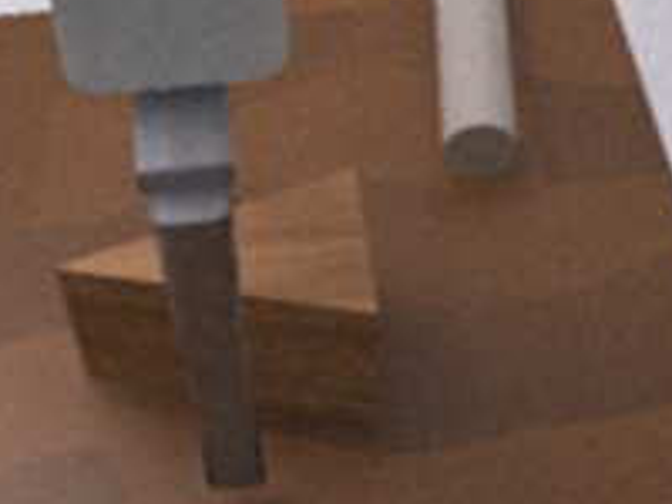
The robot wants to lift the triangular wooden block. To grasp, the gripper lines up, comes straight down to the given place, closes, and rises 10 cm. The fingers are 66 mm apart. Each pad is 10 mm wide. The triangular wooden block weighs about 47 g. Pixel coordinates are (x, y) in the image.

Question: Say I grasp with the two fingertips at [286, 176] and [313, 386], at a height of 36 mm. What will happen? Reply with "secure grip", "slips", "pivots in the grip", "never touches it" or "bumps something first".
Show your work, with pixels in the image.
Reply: Way in: clear.
The fingers overlap it by 9 mm from their tips.
Width at the pads: 39 mm
Once gripped, the pads press on it about 15° from head-on.
Weight: about 47 g
Center of mass: [268, 305], 8 mm horizontally from the middle of where it's gripped
The pads can hold that.
Answer: secure grip
